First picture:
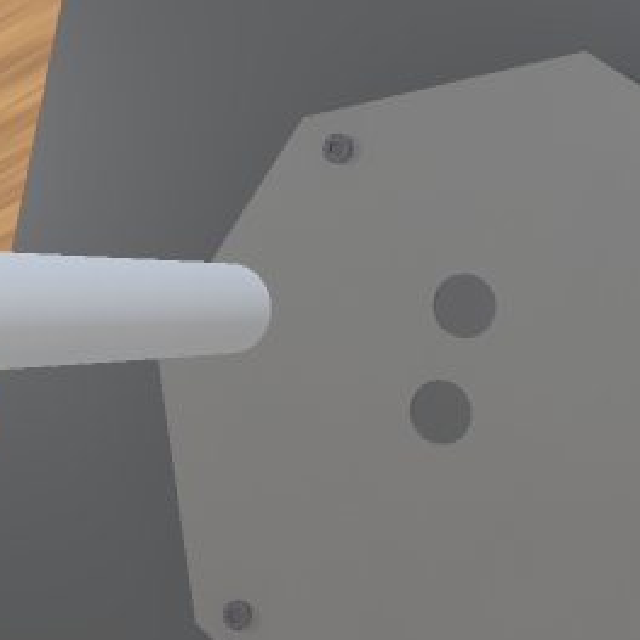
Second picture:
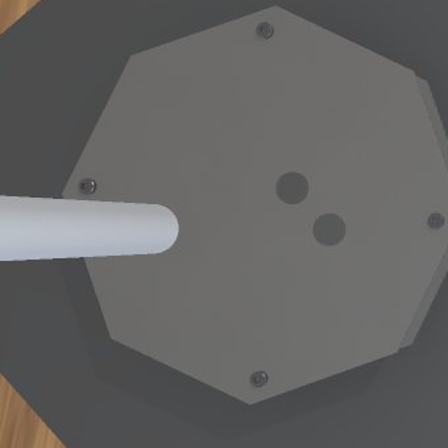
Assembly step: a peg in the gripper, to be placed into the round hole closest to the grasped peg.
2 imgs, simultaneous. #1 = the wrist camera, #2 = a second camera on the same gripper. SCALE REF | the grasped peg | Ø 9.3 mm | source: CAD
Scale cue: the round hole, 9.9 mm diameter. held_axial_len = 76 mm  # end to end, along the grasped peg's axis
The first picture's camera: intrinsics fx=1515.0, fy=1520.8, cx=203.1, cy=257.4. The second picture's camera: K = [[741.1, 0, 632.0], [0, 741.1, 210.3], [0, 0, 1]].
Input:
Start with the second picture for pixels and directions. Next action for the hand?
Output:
It's lined up and straight, so push it straight in.
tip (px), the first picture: (230, 308)
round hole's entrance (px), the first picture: (464, 306)
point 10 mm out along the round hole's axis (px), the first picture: (444, 306)
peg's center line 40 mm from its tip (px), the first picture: (14, 310)
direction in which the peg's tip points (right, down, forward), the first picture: [0.45, 0.03, 0.89]
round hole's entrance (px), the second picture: (329, 229)
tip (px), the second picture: (153, 228)
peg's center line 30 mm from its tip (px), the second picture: (24, 228)
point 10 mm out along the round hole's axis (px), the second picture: (315, 229)
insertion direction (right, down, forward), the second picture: [-0.01, 0.03, 1.00]
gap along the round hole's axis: 82.5 mm
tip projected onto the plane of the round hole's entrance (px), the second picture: (329, 229)
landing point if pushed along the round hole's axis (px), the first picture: (463, 306)
